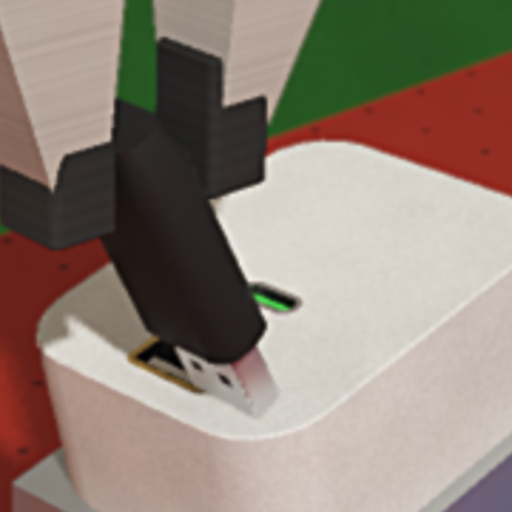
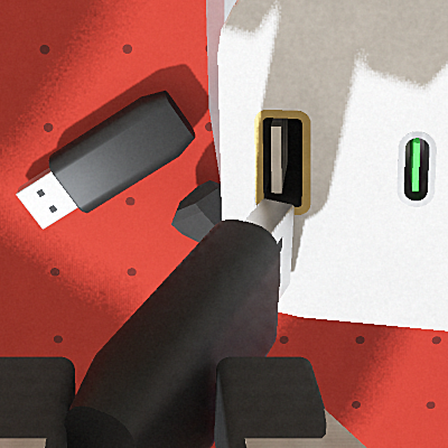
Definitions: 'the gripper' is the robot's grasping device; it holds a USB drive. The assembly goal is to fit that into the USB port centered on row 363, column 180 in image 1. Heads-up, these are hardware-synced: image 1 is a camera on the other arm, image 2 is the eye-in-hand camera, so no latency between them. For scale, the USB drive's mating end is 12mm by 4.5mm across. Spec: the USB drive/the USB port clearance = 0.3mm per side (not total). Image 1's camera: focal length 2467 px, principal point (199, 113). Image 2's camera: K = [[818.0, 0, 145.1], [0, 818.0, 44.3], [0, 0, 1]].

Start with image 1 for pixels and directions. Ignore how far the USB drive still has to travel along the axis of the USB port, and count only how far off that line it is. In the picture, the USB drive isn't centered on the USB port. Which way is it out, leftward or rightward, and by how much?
Rightward, 6.4 mm
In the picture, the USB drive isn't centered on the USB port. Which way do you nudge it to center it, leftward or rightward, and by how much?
Leftward, 6.4 mm
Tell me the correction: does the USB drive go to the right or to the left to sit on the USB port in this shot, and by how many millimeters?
To the left, 6.4 millimeters
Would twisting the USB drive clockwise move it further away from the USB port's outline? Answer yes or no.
Yes
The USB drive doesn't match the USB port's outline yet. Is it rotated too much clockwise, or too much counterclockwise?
It's rotated too much clockwise.
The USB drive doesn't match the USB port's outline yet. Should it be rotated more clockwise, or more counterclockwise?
It should be rotated more counterclockwise.
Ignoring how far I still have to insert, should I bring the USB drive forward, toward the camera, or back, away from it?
I should bring it back.
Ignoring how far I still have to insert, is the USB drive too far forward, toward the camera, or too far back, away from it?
It's too far forward.
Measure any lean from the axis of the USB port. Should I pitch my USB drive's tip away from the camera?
No.
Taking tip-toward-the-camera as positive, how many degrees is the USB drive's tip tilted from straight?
-8 degrees
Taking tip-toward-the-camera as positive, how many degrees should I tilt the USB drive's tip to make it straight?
8 degrees
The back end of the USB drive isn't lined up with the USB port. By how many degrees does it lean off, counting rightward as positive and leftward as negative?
-11°
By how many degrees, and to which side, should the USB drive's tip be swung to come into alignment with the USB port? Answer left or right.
11 degrees, left
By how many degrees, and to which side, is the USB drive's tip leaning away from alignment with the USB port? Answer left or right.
11 degrees, right
